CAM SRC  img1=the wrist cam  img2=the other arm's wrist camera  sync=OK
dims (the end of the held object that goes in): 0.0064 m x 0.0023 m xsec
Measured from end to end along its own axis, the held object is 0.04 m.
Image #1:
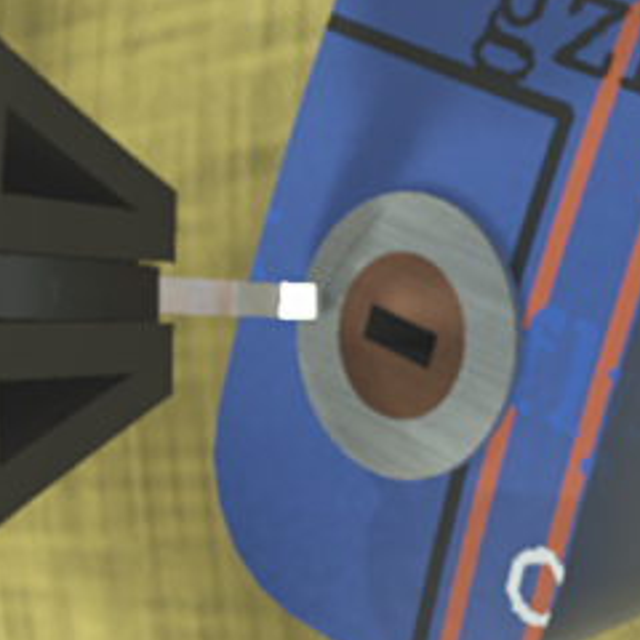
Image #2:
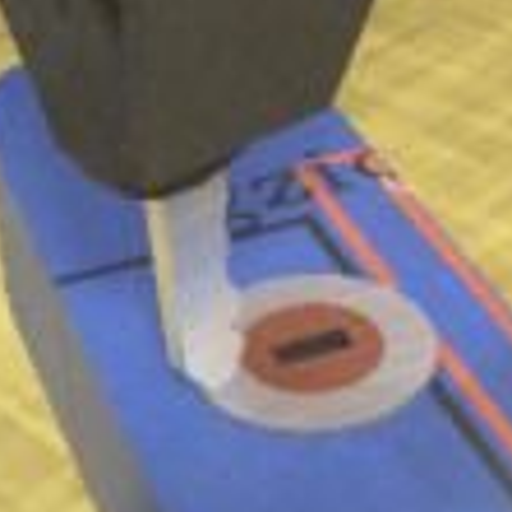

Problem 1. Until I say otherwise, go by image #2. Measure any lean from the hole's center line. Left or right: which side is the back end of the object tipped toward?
Left
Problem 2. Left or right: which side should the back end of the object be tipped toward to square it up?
Right
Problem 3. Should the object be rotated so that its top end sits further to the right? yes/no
yes
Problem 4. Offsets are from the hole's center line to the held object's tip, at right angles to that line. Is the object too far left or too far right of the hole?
left
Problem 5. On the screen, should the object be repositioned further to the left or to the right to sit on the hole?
It should be repositioned further to the right.
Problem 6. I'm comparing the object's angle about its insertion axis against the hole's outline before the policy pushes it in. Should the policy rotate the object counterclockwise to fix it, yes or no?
No.
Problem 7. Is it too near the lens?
Yes
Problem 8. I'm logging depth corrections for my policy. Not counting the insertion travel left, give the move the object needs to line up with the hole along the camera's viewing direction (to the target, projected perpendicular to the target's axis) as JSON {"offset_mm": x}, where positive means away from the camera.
{"offset_mm": 3.6}
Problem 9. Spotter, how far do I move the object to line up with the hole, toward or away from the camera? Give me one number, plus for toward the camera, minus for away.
-3.6 mm
